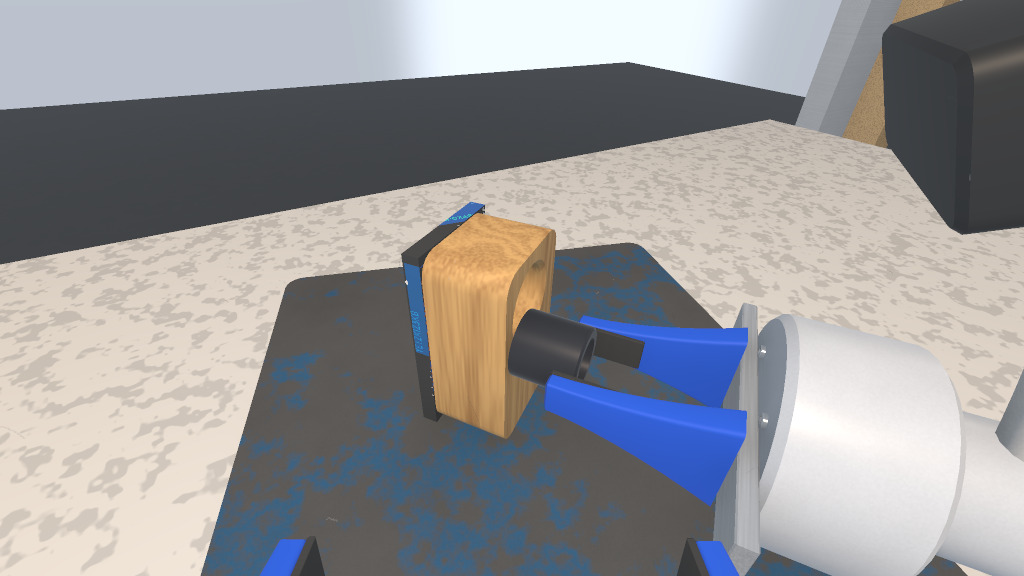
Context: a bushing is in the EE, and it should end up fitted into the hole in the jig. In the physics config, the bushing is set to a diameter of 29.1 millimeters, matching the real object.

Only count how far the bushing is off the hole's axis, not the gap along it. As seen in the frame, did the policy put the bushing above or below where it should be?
Below
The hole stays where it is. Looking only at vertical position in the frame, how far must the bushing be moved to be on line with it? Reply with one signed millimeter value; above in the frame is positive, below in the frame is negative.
+16.9 mm
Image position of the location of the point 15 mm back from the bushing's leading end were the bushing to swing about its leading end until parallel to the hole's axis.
[556, 352]
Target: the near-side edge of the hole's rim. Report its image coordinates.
[519, 296]
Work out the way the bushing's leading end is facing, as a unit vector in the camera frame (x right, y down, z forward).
[-0.90, -0.26, 0.35]
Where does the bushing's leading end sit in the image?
[523, 341]
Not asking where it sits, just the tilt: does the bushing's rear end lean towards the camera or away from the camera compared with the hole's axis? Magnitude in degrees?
1.0° towards
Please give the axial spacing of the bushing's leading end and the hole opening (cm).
0.19
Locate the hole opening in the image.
[530, 301]
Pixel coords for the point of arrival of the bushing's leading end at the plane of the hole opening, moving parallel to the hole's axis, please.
[519, 340]
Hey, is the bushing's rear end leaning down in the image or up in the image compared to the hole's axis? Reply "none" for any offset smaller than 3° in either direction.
none
